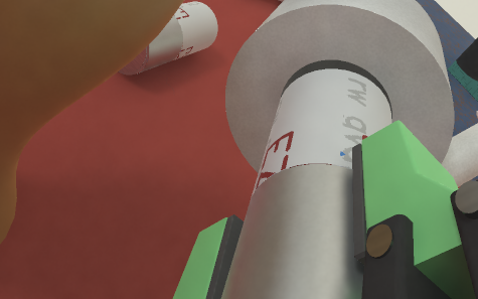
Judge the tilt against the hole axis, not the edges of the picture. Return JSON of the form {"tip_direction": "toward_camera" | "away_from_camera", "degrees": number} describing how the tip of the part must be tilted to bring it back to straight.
{"tip_direction": "away_from_camera", "degrees": 6}
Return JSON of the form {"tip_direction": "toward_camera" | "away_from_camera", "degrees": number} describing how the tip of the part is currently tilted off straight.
{"tip_direction": "toward_camera", "degrees": 6}
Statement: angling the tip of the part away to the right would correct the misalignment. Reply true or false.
true
